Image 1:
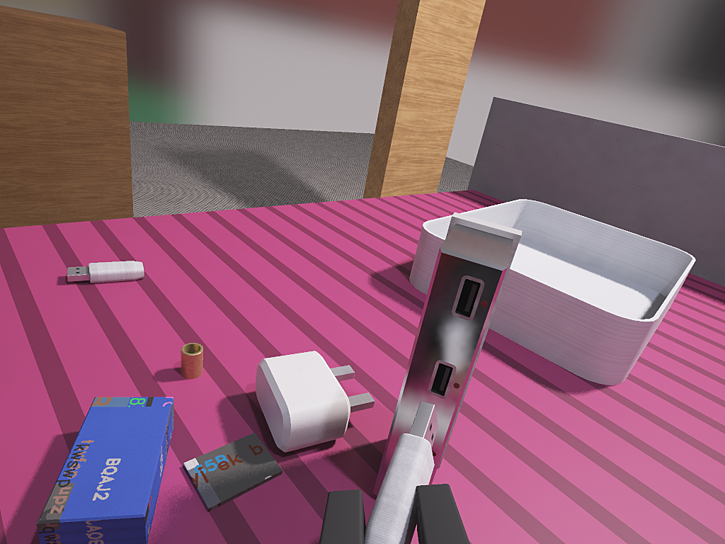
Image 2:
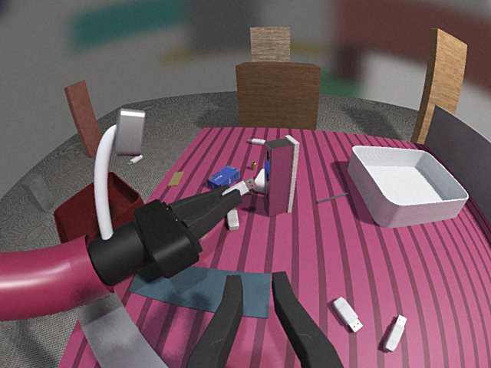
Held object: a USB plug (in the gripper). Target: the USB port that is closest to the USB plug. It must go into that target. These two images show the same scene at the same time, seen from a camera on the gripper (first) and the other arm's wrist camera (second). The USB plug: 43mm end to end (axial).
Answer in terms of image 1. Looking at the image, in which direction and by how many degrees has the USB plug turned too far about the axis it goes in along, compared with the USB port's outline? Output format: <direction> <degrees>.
counterclockwise 15

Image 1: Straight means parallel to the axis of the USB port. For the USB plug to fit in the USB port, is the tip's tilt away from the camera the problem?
No

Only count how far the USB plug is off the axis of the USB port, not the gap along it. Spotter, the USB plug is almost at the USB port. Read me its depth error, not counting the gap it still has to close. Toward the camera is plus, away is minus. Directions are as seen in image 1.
-1 mm

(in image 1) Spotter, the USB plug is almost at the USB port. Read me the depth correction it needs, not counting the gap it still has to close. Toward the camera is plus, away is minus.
+1 mm
